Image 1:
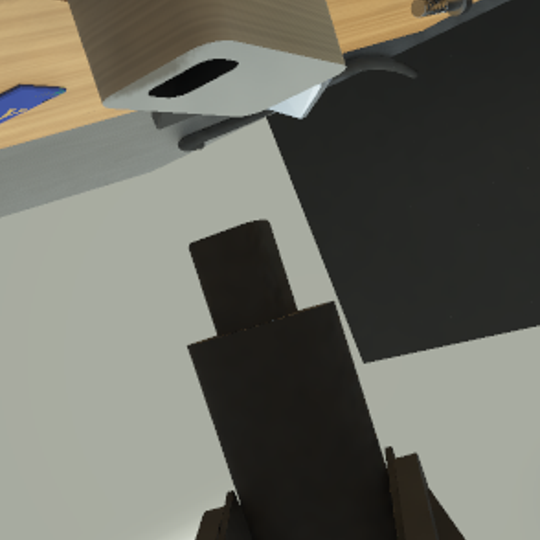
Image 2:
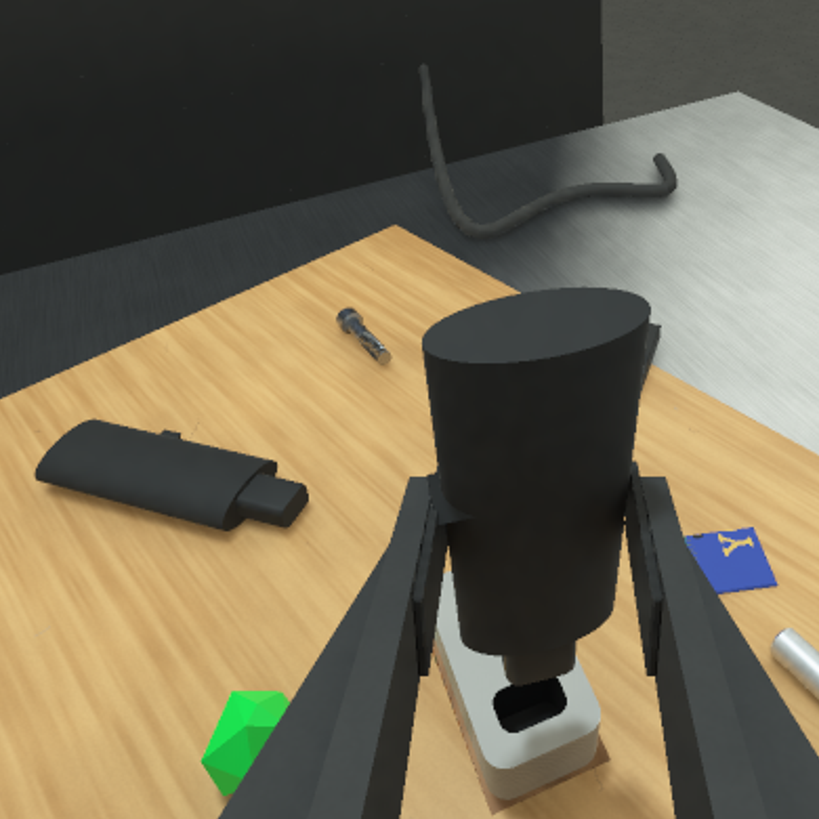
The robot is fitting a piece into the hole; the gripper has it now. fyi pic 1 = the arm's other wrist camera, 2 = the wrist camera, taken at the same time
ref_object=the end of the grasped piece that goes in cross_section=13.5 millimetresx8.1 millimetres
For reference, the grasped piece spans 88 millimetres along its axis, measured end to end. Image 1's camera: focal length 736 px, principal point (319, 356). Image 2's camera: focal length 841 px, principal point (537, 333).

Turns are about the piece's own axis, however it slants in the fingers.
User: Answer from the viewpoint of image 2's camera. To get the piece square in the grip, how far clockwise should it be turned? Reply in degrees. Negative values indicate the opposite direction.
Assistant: 14
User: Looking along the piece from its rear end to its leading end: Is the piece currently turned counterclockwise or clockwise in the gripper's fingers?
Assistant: counterclockwise
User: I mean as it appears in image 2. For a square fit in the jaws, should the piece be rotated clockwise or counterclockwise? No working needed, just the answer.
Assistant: clockwise
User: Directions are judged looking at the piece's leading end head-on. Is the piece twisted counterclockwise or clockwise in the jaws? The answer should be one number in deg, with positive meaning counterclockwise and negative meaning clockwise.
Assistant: -14
